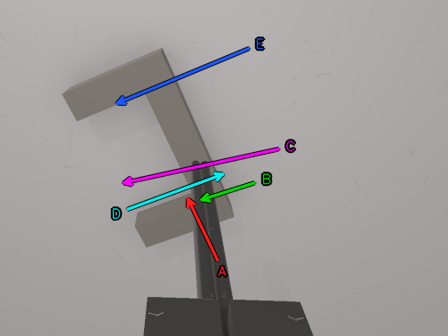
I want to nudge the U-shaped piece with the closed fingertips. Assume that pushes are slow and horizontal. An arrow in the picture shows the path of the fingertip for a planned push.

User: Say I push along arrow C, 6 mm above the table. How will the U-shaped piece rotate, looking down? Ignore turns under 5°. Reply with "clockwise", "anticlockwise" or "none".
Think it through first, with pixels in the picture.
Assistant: The push goes from (278, 149) to (124, 182).
In the picture, it goes mostly left.
The center of mass is at (166, 148).
The push's line passes below the center of mass.
Pushing left, below the center of mass, turns it clockwise.
Answer: clockwise
